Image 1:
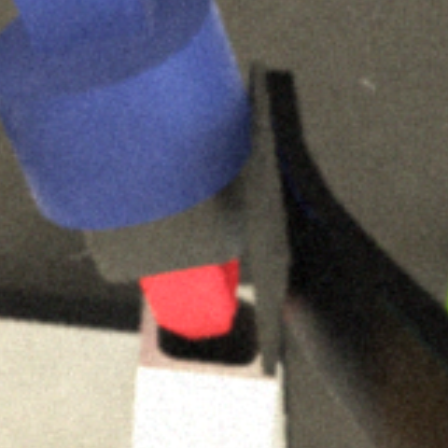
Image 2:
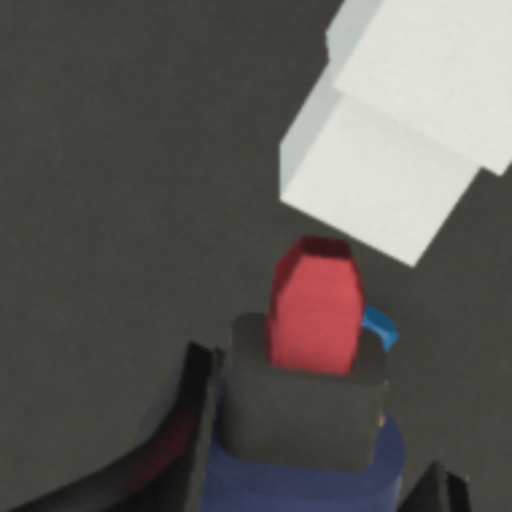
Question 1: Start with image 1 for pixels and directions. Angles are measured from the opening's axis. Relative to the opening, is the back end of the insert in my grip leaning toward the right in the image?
No
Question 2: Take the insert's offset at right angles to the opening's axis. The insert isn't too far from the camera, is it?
No, it isn't.
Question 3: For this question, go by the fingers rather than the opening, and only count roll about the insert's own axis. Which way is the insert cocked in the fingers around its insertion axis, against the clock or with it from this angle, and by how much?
With the clock, 4.7°
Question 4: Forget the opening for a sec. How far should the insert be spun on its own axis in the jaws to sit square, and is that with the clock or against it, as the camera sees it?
4.7 degrees against the clock
